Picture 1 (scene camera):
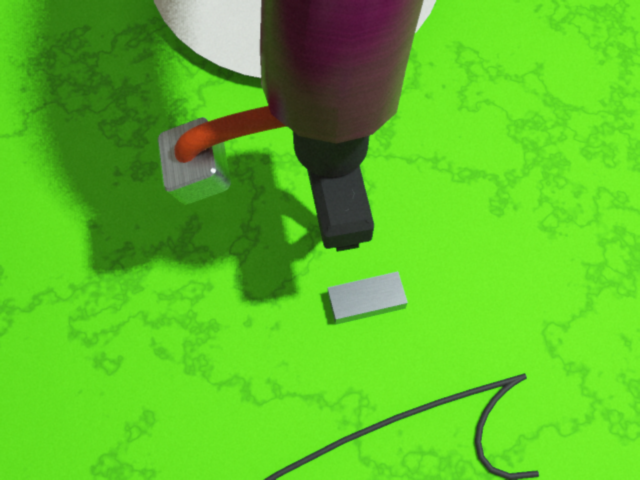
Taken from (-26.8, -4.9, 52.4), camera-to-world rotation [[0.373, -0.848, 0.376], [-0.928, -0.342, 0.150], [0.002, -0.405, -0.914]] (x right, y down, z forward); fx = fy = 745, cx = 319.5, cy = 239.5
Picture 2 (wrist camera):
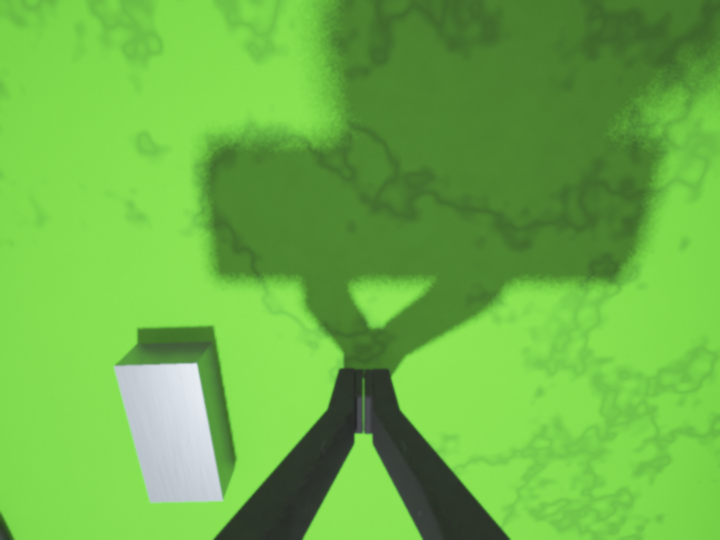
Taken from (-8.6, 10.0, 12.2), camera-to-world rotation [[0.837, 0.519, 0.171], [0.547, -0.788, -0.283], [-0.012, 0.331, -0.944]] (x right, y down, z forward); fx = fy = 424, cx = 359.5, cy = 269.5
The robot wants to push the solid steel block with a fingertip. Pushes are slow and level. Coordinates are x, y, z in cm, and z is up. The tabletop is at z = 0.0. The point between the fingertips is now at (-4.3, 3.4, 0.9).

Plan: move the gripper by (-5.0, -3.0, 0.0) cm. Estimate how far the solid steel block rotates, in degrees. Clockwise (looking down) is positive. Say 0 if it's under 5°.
-29
